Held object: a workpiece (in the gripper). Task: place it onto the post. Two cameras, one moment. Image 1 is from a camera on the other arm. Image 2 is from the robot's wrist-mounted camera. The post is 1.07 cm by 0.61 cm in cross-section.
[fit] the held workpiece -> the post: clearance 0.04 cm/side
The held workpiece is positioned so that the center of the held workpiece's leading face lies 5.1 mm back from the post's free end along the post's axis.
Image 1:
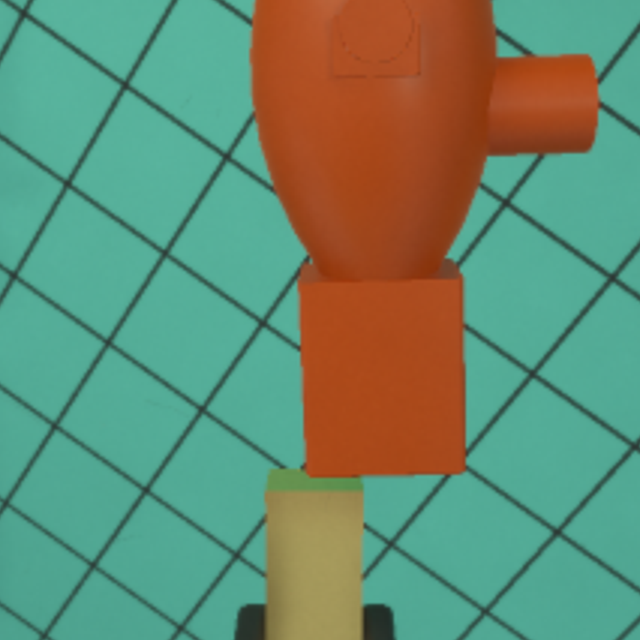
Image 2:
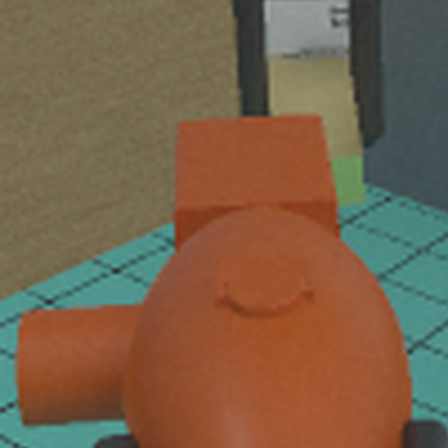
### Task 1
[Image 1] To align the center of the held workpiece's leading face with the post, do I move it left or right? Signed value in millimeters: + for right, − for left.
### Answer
-7.5

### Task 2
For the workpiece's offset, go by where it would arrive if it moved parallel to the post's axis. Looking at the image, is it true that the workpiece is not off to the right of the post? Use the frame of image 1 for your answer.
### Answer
No

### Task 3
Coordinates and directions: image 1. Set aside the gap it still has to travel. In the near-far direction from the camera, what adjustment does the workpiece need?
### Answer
Move it farther from the camera.

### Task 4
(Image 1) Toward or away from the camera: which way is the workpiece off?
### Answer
Toward the camera

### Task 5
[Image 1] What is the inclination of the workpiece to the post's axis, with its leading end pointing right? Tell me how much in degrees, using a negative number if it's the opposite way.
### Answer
2

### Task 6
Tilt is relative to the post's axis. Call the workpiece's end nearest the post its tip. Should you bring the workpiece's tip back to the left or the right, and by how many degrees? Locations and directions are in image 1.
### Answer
The left, 2°

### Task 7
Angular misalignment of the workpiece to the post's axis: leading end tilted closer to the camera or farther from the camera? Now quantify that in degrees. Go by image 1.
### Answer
1° closer

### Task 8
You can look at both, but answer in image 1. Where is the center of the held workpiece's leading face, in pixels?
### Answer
(384, 456)

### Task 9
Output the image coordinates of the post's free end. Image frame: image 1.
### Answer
(314, 480)

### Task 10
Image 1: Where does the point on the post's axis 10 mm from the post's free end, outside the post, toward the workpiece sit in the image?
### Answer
(314, 394)

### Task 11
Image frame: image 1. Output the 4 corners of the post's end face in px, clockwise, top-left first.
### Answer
(269, 469), (362, 469), (363, 491), (265, 491)

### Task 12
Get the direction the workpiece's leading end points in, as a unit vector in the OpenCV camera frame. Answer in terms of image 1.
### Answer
[0.03, 0.99, 0.16]

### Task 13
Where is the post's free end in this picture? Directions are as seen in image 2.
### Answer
(317, 182)

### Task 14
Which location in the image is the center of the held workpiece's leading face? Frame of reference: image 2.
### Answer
(251, 163)

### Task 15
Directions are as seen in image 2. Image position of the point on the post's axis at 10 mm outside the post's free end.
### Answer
(321, 225)

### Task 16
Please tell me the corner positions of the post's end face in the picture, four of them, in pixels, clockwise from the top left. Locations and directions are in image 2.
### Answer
(270, 161), (363, 157), (364, 204), (272, 208)

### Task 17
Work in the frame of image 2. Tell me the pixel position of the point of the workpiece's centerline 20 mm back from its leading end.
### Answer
(258, 256)

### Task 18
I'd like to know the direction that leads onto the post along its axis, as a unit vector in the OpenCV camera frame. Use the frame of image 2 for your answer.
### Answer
[-0.05, -0.29, 0.96]

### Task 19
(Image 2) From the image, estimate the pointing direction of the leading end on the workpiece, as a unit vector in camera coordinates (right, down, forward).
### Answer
[-0.09, -0.30, 0.95]

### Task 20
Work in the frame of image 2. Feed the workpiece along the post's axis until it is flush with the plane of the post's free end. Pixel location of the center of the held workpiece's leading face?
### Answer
(251, 143)

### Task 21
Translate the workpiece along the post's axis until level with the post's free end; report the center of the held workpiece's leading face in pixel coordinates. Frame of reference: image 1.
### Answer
(383, 501)
